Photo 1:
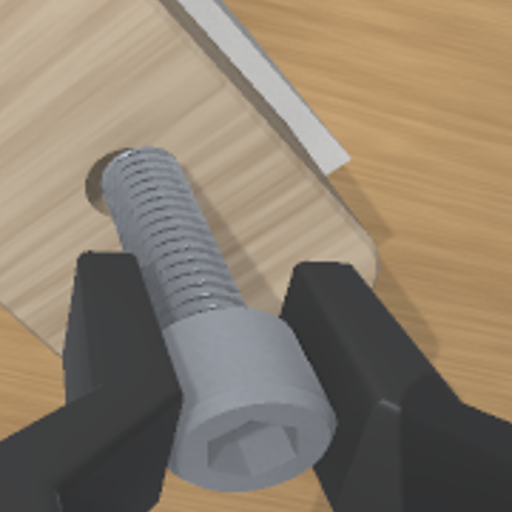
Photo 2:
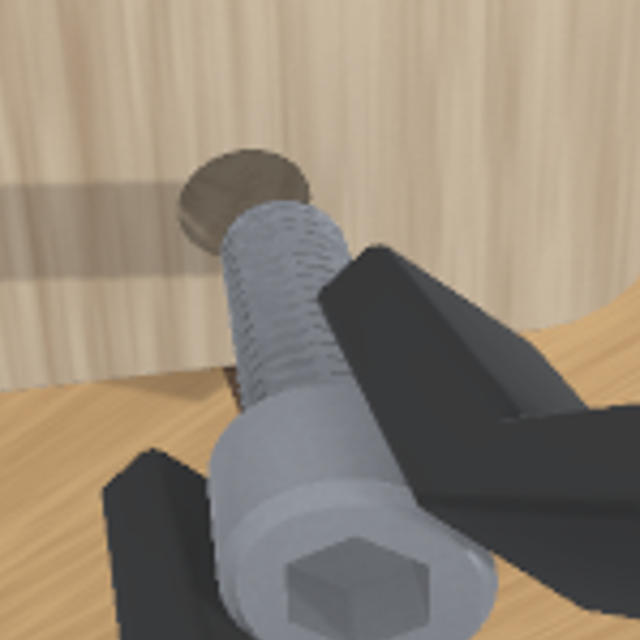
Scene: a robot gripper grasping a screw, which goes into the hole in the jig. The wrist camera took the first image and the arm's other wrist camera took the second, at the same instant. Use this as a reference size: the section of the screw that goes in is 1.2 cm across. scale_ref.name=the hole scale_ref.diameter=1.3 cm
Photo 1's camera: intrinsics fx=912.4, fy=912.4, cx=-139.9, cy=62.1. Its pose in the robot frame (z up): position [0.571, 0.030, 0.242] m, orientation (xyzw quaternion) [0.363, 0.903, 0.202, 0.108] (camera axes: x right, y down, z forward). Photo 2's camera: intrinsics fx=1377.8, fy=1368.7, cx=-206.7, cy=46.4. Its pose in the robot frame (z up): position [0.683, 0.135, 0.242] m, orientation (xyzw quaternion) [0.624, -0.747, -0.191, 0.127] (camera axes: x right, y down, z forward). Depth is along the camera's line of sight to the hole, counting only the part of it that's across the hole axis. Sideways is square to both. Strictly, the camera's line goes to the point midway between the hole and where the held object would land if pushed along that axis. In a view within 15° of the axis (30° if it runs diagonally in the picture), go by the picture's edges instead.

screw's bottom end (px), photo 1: (139,175)
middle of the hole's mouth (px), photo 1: (128,184)
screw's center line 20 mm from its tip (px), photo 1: (181,278)
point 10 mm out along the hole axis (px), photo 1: (142,223)
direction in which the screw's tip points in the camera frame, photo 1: [-0.02, -0.56, 0.83]
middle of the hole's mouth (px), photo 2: (243,205)
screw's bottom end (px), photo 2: (282,248)
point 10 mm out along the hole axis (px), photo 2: (269,263)
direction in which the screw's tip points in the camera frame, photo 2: [0.20, -0.42, 0.89]
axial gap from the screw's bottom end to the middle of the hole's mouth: 3.8 mm
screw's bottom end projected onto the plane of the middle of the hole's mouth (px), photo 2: (272,227)
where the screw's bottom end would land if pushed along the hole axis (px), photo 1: (133,161)

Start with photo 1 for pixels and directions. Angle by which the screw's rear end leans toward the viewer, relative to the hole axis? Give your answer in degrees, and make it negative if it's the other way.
-9

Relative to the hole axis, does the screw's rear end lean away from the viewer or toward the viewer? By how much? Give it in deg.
away, 9°

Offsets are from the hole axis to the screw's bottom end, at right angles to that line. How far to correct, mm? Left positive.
2.0 mm

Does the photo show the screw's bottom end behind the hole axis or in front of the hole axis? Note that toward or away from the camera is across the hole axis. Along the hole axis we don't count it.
in front

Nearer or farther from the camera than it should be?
nearer

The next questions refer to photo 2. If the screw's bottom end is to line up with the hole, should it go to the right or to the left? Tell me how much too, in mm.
left, 1.6 mm

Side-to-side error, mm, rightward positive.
1.6 mm
